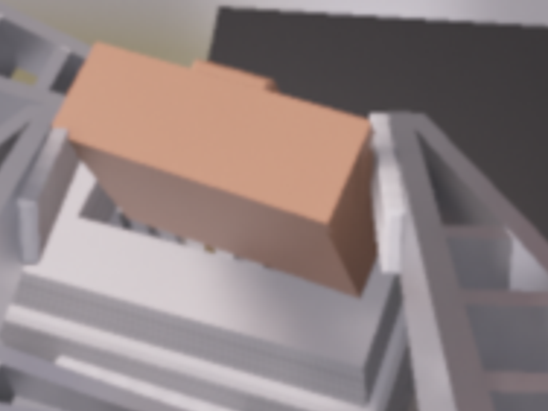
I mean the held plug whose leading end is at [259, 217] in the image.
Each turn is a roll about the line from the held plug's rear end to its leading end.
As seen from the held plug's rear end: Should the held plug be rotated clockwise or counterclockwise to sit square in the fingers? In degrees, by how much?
counterclockwise, 23°
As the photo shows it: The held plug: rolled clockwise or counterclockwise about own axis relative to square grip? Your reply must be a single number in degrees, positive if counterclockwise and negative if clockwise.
-23
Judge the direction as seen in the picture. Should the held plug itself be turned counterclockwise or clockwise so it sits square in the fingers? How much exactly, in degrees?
counterclockwise, 23°
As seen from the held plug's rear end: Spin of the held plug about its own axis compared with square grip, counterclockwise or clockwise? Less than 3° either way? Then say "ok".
clockwise
